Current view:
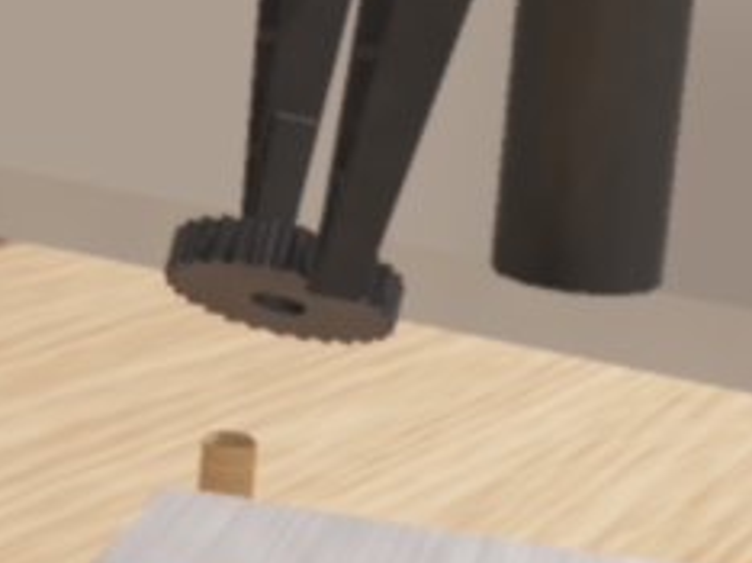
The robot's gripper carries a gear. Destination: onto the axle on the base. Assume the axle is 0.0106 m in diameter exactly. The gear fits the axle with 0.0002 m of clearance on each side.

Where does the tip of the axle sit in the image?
(230, 435)

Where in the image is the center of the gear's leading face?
(278, 303)

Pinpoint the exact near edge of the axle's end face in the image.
(229, 439)

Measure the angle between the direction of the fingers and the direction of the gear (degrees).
22.1

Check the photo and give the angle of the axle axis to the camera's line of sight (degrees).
78.4

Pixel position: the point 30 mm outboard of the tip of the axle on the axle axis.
(244, 275)

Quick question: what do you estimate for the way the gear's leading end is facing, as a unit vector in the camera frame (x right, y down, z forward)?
[-0.23, 0.91, -0.35]

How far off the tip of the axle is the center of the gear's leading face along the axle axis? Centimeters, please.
2.59 cm

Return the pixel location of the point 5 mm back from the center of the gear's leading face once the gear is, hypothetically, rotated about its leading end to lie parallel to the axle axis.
(281, 277)

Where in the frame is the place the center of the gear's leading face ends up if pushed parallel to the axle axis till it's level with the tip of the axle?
(266, 442)

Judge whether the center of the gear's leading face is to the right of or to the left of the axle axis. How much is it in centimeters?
0.68 cm right

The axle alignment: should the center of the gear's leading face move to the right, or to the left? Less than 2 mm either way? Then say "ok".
Left

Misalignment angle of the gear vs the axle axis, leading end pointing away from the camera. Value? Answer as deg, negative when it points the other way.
-24.5

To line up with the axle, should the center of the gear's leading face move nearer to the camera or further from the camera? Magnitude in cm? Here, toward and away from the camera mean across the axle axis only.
Hard to tell from this view: somewhere between 0.30 cm nearer and 1.00 cm further. A closer look or another angle would help.

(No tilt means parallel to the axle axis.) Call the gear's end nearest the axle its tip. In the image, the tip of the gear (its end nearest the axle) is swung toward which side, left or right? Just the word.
left

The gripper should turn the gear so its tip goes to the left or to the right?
So the tip goes to the right.

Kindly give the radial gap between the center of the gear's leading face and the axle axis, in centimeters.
0.79
